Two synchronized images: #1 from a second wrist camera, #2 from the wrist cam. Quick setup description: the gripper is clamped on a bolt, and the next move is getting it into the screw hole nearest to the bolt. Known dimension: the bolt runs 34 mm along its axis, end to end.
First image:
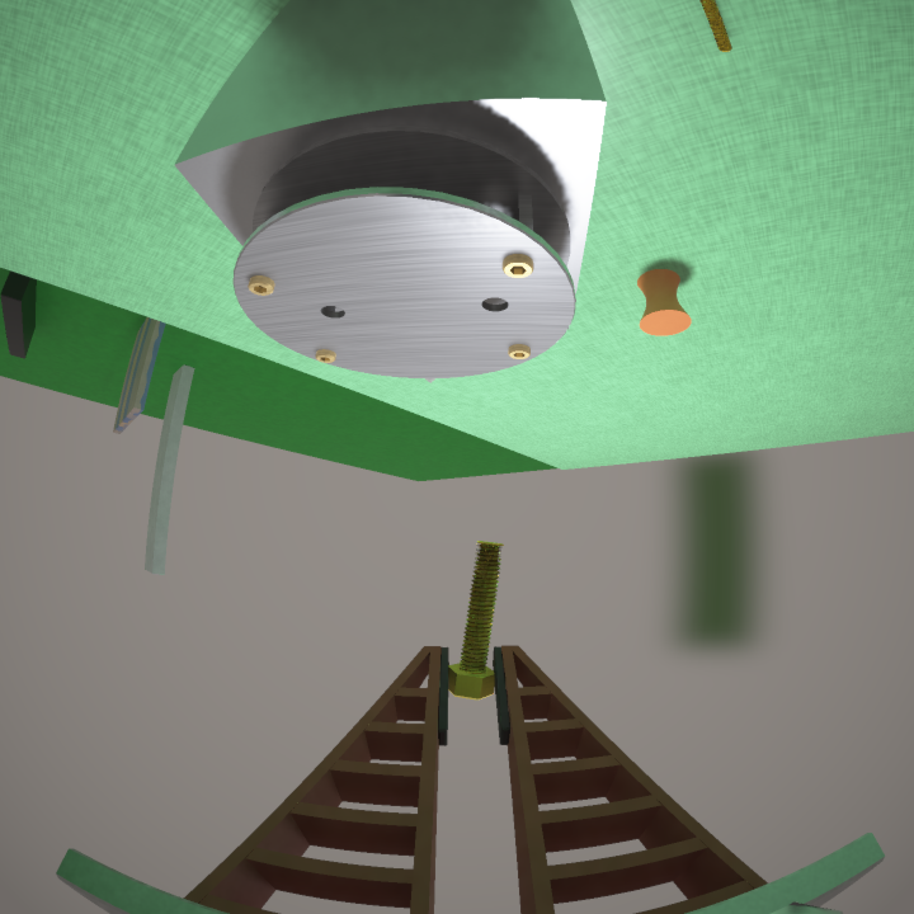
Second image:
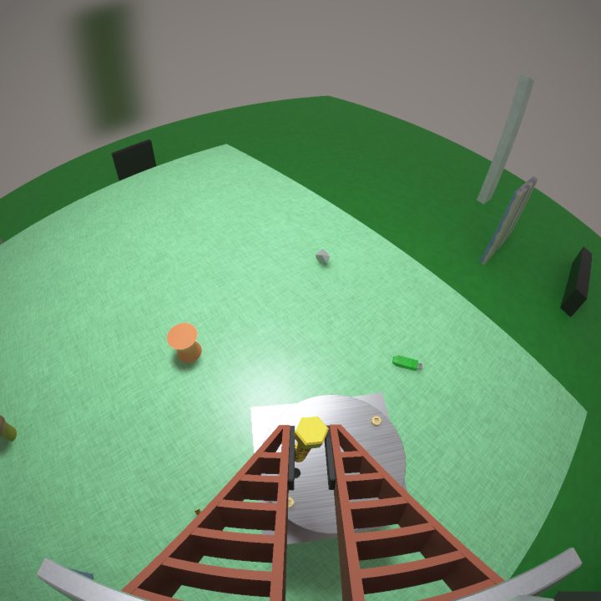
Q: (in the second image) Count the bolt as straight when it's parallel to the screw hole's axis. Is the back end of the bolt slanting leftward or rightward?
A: It slants rightward.
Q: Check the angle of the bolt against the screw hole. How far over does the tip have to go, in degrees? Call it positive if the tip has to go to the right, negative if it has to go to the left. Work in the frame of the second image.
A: +4.8°
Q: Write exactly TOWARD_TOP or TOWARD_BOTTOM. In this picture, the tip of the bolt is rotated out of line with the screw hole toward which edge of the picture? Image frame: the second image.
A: TOWARD_BOTTOM
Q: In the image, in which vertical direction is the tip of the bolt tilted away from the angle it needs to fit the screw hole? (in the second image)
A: Down
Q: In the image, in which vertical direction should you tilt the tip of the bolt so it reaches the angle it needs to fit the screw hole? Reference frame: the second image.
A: Up
